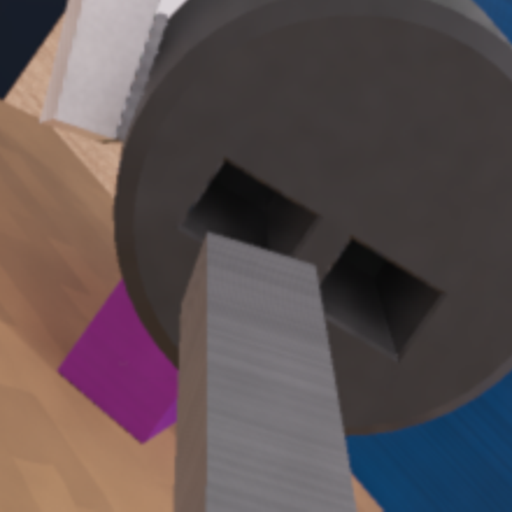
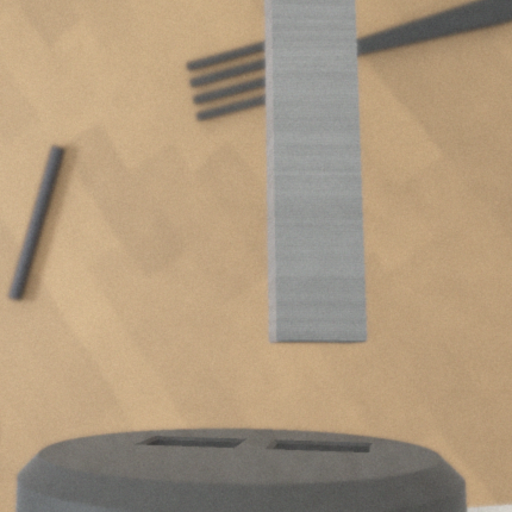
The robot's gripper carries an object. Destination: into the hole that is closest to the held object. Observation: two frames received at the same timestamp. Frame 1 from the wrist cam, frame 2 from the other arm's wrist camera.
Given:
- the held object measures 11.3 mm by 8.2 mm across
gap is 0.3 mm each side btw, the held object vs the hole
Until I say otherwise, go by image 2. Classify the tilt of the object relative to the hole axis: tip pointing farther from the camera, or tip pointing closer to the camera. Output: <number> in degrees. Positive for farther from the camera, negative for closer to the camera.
-1
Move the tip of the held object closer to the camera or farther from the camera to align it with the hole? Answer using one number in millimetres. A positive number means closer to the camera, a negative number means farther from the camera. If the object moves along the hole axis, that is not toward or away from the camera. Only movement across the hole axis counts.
+1.8
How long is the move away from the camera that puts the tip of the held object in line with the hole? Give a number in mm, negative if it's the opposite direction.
-1.8
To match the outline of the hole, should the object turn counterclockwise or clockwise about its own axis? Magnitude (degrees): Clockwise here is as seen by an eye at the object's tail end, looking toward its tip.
14 degrees clockwise
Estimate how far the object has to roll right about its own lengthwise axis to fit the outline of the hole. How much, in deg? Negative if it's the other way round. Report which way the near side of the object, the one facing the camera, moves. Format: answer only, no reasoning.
-14
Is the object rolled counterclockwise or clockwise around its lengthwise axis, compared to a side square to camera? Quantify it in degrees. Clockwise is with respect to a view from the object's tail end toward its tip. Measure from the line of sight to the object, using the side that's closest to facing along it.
10 degrees counterclockwise
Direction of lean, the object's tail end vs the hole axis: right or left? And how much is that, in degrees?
0 degrees
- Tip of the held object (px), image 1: (248, 284)
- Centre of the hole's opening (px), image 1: (249, 222)
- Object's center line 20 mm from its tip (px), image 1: (254, 382)
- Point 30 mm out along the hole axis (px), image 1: (261, 345)
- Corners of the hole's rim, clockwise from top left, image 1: (225, 161), (317, 218), (273, 282), (181, 226)
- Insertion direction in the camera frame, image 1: [-0.02, -0.18, 0.98]
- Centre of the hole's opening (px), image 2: (320, 445)
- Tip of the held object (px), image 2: (316, 342)
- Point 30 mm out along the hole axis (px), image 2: (315, 208)
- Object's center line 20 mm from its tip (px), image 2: (312, 191)
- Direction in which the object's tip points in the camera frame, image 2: [0.00, 0.98, -0.18]
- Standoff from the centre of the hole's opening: 12.6 mm
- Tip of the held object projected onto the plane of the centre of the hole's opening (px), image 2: (318, 443)
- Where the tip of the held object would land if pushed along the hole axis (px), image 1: (243, 237)
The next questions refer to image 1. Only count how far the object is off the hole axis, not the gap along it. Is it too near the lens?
No
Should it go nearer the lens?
Yes
